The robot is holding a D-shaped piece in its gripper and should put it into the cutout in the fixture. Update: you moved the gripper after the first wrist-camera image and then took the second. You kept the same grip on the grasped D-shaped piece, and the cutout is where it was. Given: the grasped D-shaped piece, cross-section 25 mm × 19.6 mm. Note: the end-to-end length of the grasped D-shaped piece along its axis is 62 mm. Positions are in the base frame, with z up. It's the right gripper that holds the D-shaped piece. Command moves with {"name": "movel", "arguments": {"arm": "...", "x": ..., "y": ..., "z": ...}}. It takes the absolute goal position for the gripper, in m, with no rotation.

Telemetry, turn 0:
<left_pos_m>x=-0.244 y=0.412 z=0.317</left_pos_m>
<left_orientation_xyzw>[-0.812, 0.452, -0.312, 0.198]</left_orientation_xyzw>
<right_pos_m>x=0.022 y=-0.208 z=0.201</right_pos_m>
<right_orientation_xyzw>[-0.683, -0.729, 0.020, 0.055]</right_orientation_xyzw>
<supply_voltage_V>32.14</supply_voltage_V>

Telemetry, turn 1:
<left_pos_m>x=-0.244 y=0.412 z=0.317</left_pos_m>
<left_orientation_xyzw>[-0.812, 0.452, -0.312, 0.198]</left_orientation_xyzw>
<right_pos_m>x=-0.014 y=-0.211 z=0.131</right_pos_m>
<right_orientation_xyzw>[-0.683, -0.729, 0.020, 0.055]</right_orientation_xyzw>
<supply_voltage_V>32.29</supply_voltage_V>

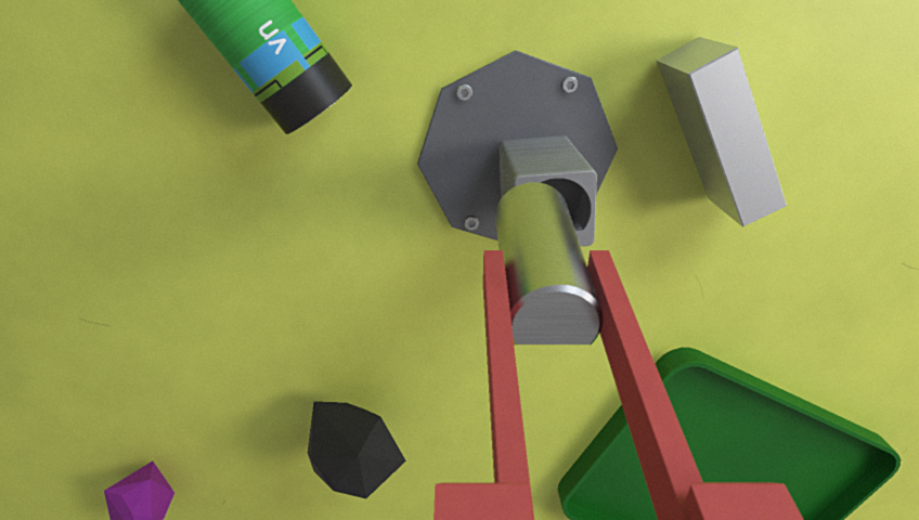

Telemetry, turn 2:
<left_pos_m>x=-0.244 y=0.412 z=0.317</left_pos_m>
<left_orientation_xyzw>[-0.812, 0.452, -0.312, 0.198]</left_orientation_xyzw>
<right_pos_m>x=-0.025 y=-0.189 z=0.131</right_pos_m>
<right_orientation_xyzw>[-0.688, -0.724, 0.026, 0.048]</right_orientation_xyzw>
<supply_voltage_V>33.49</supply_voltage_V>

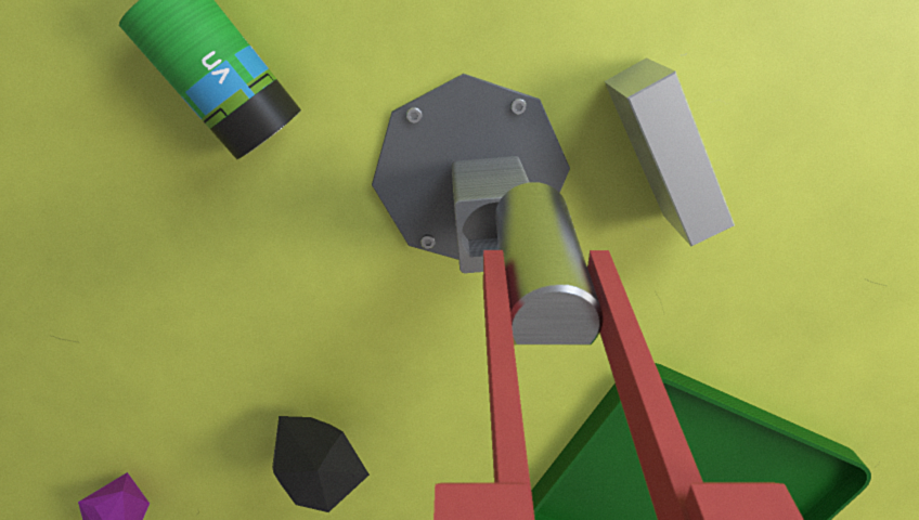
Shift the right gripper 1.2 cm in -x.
{"name": "movel", "arguments": {"arm": "right", "x": -0.037, "y": -0.189, "z": 0.131}}
